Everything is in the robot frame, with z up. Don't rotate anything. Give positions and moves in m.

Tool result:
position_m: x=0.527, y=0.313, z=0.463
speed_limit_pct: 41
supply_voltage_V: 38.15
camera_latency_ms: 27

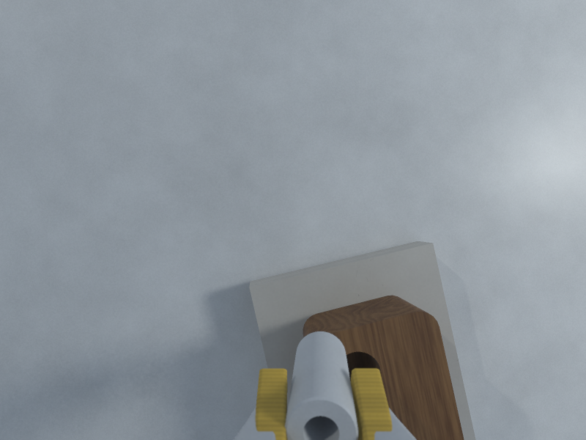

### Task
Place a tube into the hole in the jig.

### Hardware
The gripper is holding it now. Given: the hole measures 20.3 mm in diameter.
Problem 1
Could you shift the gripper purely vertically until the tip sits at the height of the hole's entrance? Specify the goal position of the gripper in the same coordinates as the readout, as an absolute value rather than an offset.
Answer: x=0.527, y=0.313, z=0.454
